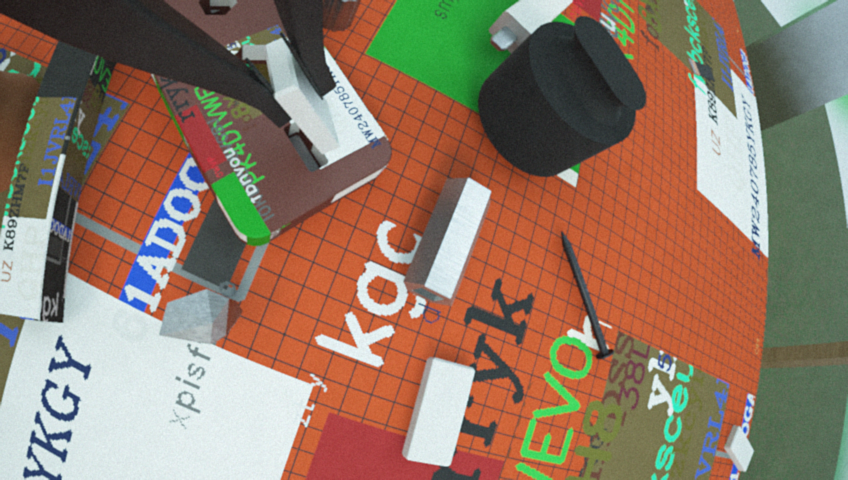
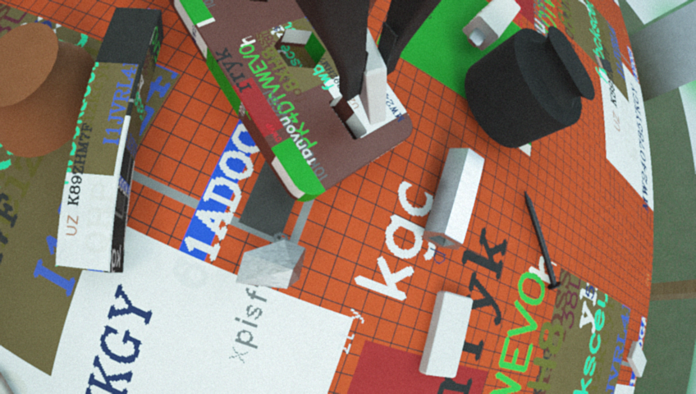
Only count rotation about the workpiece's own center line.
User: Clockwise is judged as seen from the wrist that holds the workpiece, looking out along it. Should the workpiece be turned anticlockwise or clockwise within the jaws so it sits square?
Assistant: Anticlockwise
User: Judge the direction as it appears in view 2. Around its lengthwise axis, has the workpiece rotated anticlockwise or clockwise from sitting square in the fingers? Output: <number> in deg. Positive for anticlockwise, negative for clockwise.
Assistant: -17.3
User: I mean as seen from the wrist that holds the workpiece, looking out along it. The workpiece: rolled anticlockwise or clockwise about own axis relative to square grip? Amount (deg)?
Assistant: 17.3° clockwise
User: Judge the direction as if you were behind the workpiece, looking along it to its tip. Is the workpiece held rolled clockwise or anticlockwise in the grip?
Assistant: Clockwise
